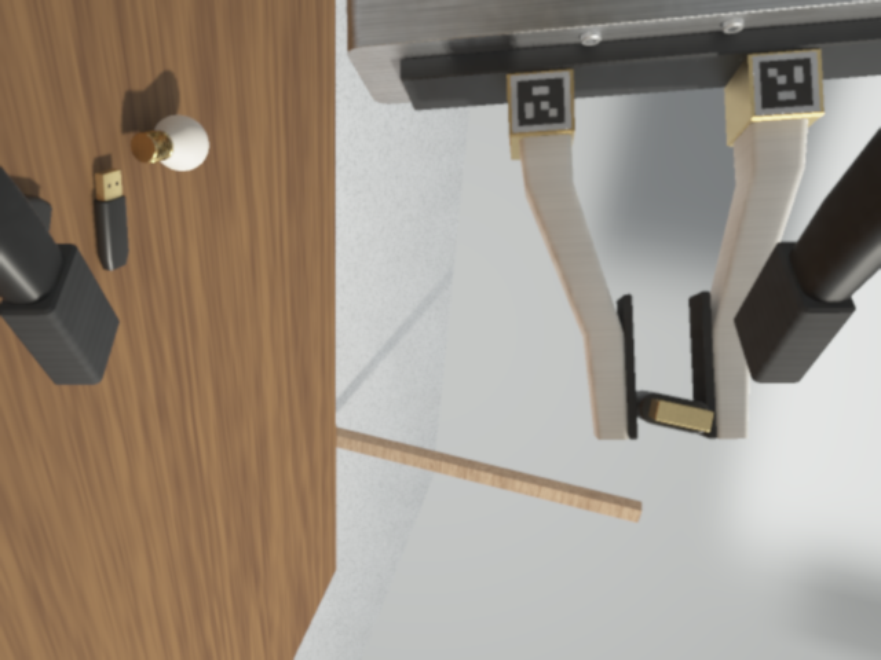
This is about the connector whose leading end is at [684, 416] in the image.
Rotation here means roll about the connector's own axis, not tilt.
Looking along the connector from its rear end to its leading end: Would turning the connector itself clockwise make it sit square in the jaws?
yes
